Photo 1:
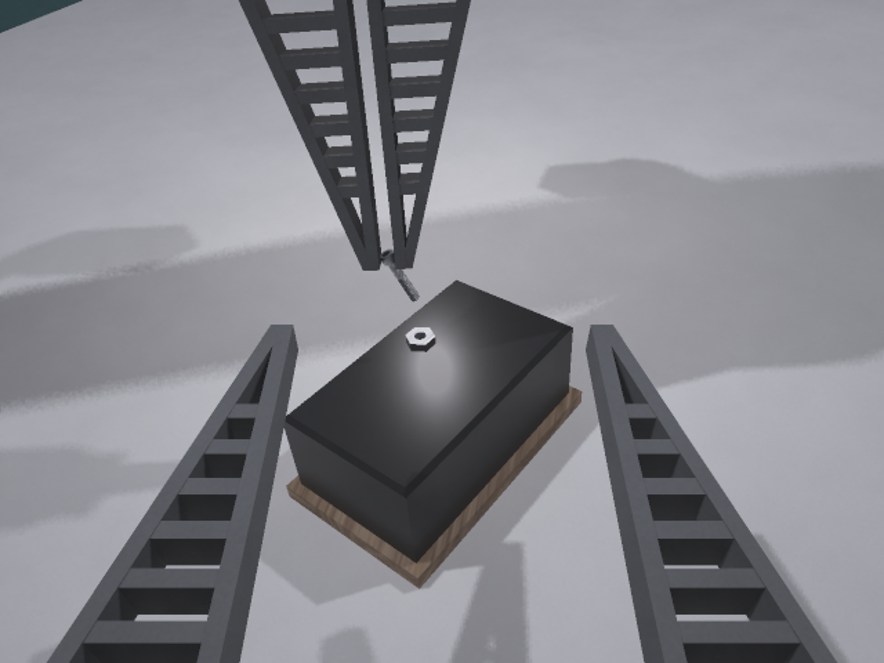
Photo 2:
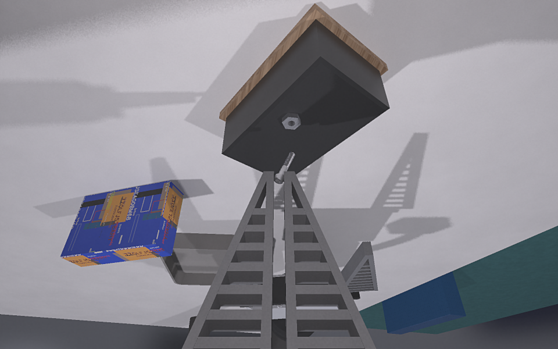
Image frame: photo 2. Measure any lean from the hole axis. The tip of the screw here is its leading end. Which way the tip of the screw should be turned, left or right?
It should be turned to the left.
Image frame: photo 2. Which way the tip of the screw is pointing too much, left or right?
It points too much to the right.
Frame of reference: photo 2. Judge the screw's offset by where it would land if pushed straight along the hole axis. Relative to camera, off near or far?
Far
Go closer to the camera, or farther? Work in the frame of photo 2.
Closer.
